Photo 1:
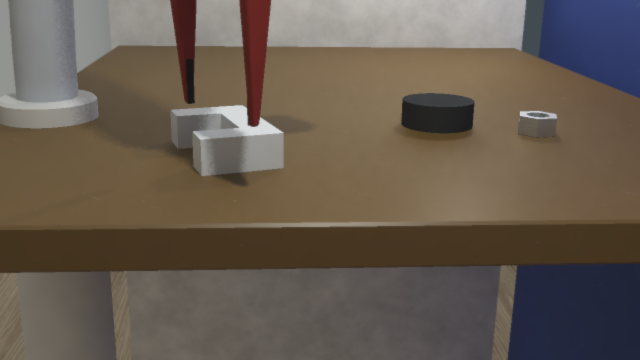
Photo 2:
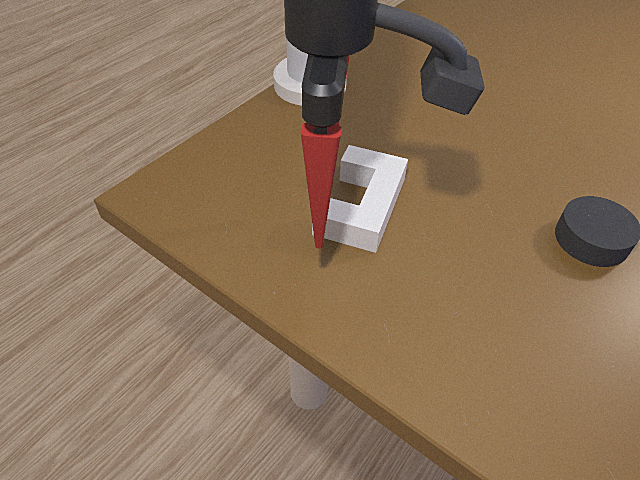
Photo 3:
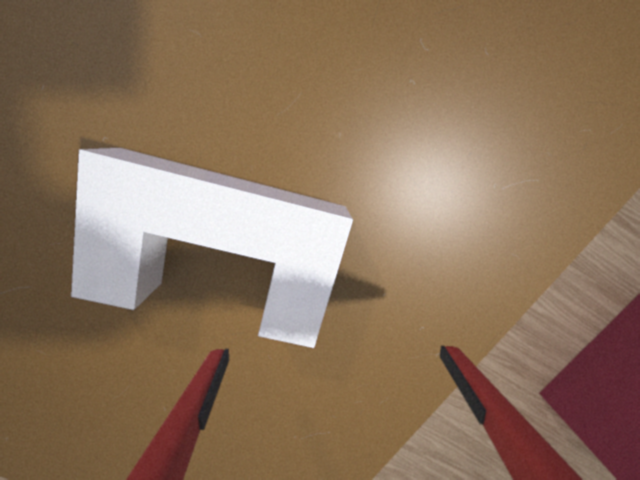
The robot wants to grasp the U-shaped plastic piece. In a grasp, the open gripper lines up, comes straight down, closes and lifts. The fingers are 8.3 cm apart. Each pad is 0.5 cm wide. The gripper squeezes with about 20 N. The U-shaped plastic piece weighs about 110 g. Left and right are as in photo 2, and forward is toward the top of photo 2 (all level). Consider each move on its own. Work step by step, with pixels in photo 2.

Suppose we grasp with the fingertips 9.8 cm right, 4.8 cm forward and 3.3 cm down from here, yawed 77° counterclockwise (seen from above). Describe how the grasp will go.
Open fingertips: (382, 186) and (467, 207)
Their height above the table: 1.3 cm
Way in: a finger hits the U-shaped plastic piece at (382, 177).
Answer: A finger hits the U-shaped plastic piece on the way in.

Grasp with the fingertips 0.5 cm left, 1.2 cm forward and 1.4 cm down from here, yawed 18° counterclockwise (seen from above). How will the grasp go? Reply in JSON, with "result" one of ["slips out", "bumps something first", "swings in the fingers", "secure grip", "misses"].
Open fingertips: (308, 177) and (328, 242)
Their height above the table: 3.2 cm
Way in: clear.
Between the pads: nothing. They close 0.5 cm short of it.
Answer: {"result": "misses"}

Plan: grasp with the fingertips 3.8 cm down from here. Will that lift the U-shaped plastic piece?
Open fingertips: (318, 272) and (327, 204)
Their height above the table: 0.8 cm
Way in: clear.
The fingers overlap it by 1.9 cm from their tips.
Width at the pads: 2.5 cm
Once gripped, the pads press on it head-on.
Weight: about 110 g
Center of mass: (367, 197), 5.0 cm horizontally from the middle of where it's gripped
The pads can hold that.
Answer: Yes

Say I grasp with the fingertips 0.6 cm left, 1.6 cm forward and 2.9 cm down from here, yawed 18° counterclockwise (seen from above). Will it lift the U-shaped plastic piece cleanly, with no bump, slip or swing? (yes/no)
Open fingertips: (306, 186) and (326, 250)
Their height above the table: 1.7 cm
Way in: clear.
The fingers overlap it by 1.0 cm from their tips.
They meet a corner or a slope.
That's too steep for friction to hold.
Answer: no

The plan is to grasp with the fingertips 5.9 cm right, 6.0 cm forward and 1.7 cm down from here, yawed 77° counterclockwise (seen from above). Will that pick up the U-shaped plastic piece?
Open fingertips: (343, 166) and (427, 186)
Their height above the table: 2.9 cm
Way in: clear.
Between the pads: nothing. They close 0.2 cm short of it.
Answer: No
